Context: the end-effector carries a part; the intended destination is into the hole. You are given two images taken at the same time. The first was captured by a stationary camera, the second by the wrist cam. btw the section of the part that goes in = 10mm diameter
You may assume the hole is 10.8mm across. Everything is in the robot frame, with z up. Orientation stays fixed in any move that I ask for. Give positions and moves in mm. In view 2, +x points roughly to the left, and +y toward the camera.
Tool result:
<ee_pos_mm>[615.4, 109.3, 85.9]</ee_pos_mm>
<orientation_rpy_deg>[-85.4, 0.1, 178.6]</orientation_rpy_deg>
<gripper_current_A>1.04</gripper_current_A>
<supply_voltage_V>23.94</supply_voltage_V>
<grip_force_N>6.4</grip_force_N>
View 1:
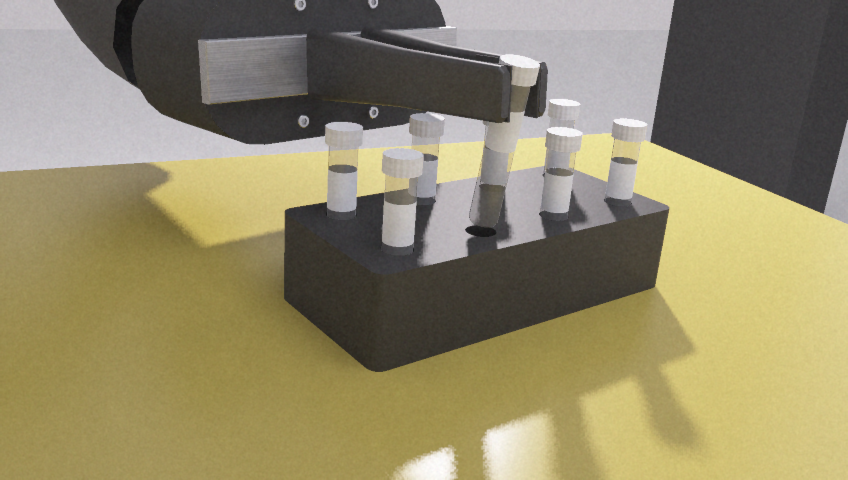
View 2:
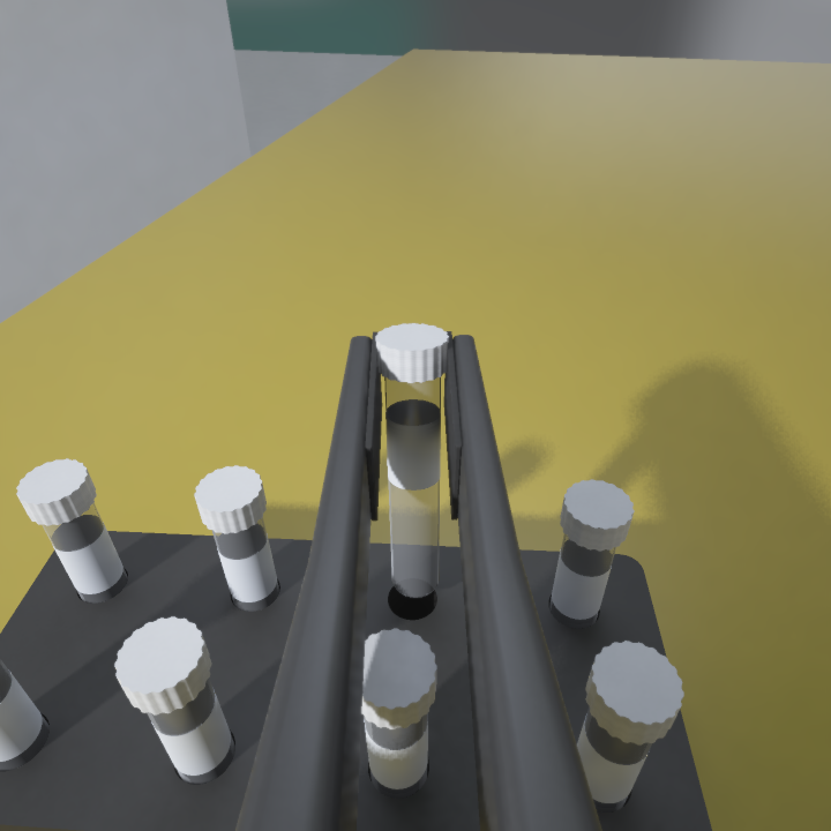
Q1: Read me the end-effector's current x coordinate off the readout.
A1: 615.4
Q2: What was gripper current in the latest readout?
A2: 1.04 A
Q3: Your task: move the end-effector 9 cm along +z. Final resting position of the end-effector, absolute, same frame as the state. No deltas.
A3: [615.4, 109.3, 175.9]
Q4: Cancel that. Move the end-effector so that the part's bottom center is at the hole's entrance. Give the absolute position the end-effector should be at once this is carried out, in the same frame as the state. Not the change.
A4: [616.1, 110.4, 81.7]
